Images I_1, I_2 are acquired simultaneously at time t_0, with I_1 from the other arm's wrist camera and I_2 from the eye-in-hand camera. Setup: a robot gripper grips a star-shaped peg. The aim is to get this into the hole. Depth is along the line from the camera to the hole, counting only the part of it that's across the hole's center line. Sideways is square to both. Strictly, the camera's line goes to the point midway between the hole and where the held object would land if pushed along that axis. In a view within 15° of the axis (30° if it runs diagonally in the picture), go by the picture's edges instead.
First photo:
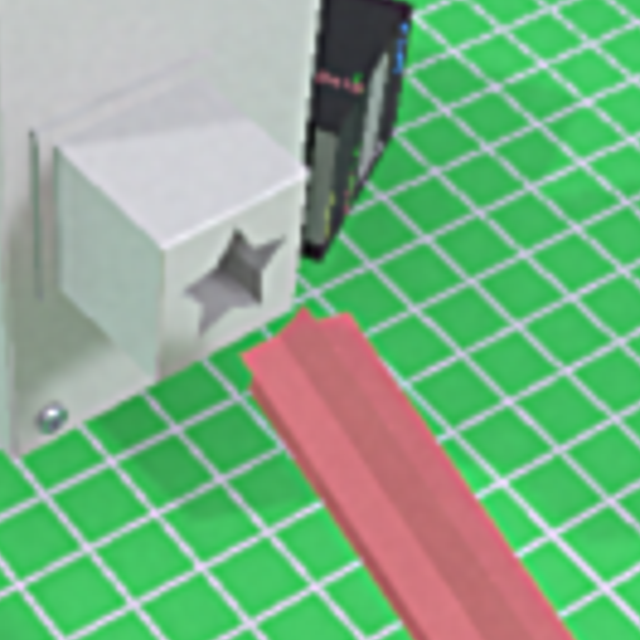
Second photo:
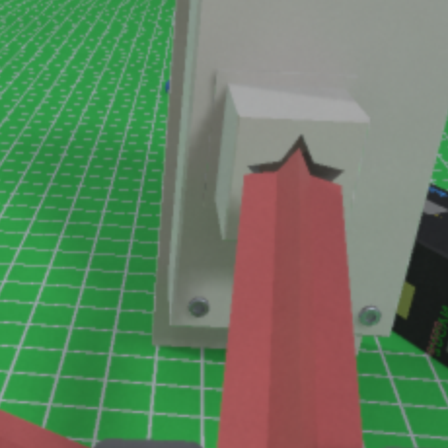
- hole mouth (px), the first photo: (232, 280)
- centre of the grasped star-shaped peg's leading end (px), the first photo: (290, 345)
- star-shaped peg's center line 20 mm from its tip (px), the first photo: (392, 495)
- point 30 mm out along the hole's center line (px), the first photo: (414, 451)
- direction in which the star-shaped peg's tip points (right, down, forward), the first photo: [-0.51, -0.80, 0.32]
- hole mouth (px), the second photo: (293, 183)
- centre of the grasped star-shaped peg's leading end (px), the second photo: (289, 193)
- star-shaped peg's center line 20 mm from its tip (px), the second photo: (288, 277)
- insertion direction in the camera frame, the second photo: [0.04, -0.53, 0.84]
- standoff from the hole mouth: 13.4 mm
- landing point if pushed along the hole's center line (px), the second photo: (276, 162)
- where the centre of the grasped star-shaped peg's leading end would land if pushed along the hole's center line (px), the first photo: (211, 270)
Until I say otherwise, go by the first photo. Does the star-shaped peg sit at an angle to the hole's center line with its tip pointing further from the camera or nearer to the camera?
nearer
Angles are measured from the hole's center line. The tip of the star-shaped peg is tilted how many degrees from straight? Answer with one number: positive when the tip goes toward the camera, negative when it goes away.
+4°
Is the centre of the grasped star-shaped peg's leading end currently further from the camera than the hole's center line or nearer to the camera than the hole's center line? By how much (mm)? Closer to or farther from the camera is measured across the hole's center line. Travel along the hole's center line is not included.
4.5 mm nearer
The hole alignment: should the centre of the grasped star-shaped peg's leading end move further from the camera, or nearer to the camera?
further
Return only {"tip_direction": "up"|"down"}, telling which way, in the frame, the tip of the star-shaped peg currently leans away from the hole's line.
{"tip_direction": "up"}
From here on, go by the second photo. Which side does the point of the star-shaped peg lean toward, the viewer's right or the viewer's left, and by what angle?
The viewer's right, 11°
